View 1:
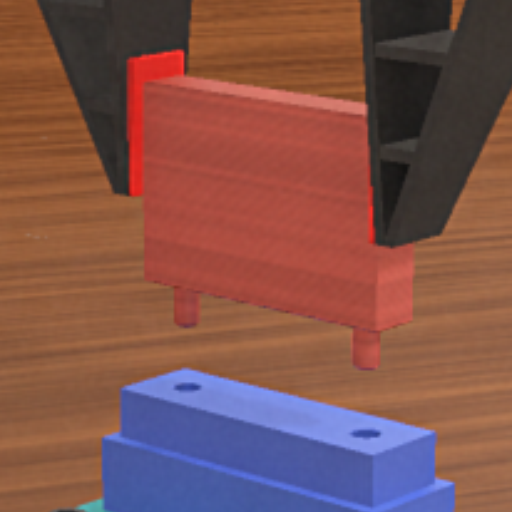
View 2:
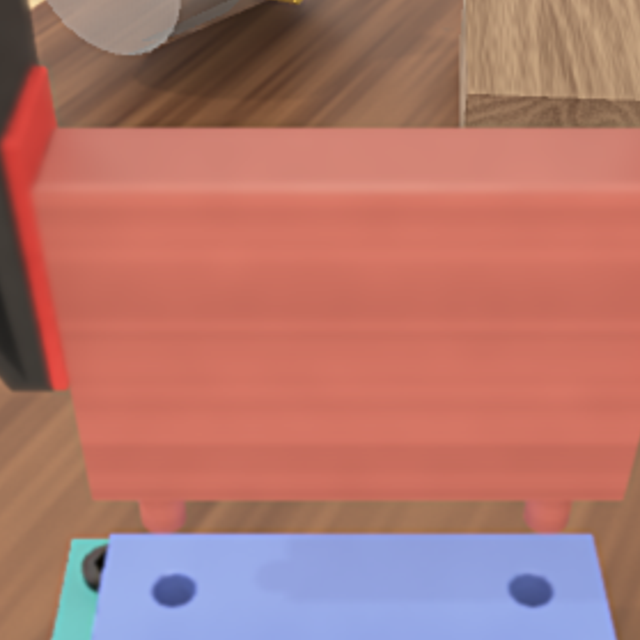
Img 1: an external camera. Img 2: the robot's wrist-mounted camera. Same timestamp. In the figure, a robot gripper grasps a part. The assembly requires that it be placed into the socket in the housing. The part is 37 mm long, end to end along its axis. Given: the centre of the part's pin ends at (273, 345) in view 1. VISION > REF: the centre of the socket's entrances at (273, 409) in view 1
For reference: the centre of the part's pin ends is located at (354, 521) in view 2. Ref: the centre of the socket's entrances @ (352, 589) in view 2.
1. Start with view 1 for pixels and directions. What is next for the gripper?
It's lined up and straight, so guide it straight in.
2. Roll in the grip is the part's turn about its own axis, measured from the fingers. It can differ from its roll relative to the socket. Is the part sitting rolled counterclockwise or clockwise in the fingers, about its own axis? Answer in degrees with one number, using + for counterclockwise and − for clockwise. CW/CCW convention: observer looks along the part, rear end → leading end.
0
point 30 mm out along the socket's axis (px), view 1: (274, 209)
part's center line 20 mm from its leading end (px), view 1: (274, 211)
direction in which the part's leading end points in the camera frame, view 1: [0.00, 0.98, 0.18]
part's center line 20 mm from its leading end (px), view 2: (360, 349)
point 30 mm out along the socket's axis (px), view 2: (360, 346)
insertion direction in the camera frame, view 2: [0.00, 0.71, 0.71]
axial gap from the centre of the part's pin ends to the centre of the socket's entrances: 9.6 mm
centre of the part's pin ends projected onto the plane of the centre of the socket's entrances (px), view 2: (352, 589)
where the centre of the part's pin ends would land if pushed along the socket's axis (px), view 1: (273, 409)
